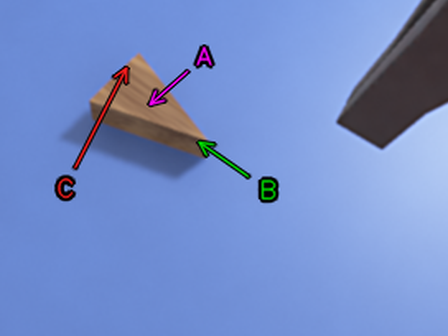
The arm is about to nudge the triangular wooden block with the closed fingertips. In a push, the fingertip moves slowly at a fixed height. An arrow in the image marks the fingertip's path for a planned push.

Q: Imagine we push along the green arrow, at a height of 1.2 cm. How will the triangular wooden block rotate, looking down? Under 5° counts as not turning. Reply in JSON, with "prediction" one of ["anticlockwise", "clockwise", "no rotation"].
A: {"prediction": "no rotation"}

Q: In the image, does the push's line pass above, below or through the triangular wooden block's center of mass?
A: Through it

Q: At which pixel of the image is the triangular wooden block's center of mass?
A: (144, 106)

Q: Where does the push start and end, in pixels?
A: From (248, 176) to (199, 142)
